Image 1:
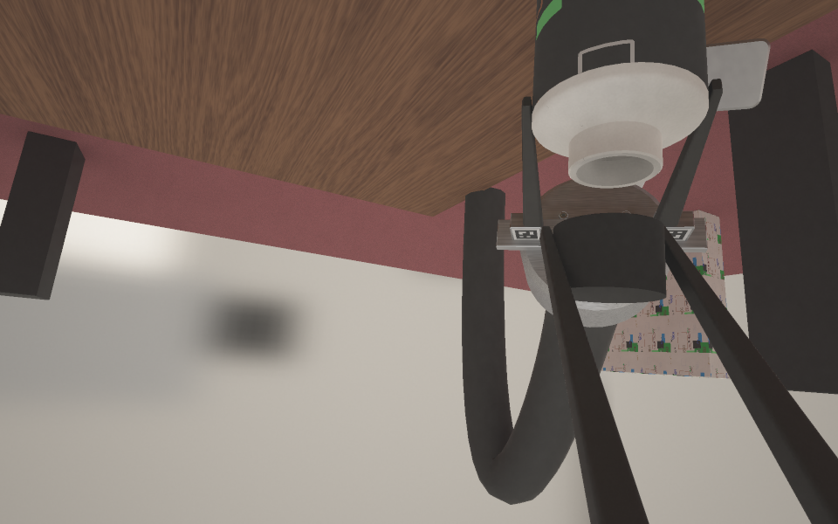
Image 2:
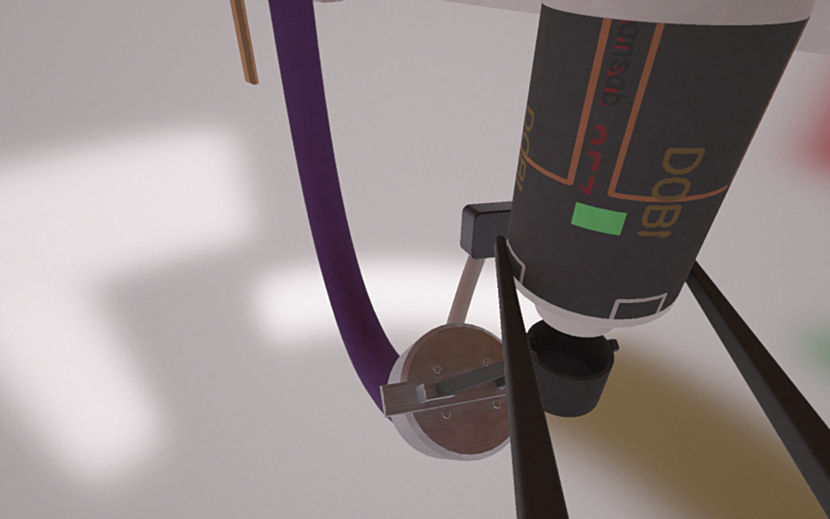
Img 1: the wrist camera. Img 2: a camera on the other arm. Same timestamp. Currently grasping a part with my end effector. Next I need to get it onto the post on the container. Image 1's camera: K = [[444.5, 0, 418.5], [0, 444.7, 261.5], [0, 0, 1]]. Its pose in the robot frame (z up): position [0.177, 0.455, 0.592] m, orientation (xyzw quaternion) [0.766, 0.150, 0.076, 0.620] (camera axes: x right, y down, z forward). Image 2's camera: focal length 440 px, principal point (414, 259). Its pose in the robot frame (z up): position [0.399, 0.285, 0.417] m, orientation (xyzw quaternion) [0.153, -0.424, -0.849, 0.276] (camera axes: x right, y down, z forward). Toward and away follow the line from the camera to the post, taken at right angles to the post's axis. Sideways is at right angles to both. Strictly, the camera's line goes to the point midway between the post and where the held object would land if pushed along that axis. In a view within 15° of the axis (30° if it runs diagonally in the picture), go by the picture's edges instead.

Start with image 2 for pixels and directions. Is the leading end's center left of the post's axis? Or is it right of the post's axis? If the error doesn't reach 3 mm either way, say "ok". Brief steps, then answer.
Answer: Leading end at (569, 345), post at (574, 308)
Gap along the axis ≈ 20.1 mm
Pushed straight on, it lands at (580, 307)
Its miss has a component of 5.4 px right
Scale that way ≈ 2.95 px/mm
Offset = 5.4 / 2.95 = 1.8 mm
Answer: ok
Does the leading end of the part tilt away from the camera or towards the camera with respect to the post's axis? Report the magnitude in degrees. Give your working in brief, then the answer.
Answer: Leading end at (569, 345)
20 mm back along its center line: (559, 379)
If it were straight, that would be at (559, 378)
The difference has a component of 0.5 px towards the camera
At about 1.82 px/mm, that's 0.5 / 1.82 = 0.3 mm
Its tail end leans asin(0.3 / 20) = 1° that way, so its leading end points away from the camera
Answer: 1 degree away
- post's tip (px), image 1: (613, 172)
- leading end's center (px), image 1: (606, 228)
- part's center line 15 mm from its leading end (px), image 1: (606, 273)
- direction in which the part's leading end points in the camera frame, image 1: [0.08, -0.98, 0.20]
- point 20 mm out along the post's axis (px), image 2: (563, 346)
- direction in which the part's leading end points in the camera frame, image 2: [0.01, -0.81, -0.58]
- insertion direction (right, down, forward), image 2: [0.00, -0.80, -0.60]
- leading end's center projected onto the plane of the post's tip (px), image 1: (606, 171)
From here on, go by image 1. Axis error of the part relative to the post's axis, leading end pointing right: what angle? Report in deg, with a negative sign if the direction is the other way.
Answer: 0
